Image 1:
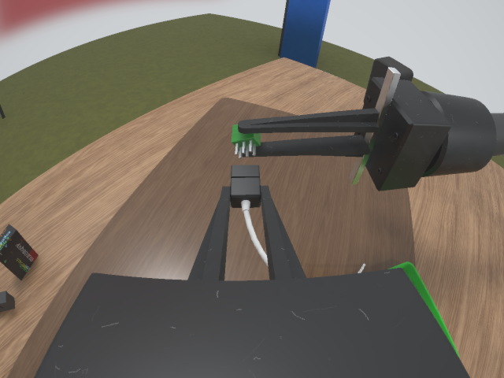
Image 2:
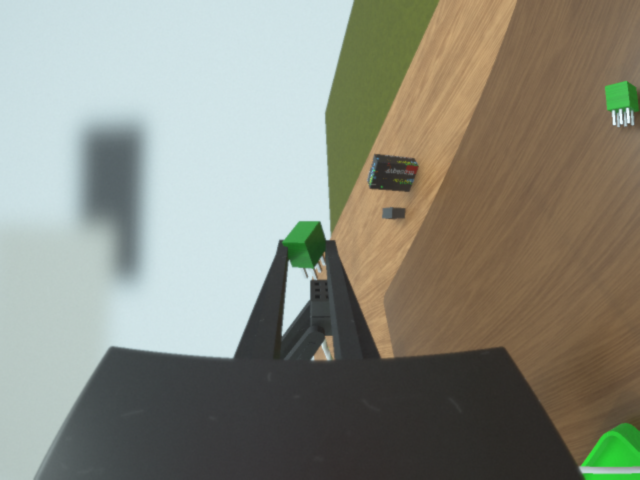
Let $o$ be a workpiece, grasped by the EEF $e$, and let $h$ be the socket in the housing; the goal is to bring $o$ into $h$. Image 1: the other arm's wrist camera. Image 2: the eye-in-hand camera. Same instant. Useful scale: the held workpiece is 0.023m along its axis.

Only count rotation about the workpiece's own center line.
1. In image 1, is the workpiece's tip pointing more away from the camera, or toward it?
toward
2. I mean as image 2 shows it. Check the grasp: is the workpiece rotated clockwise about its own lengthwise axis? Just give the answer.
yes
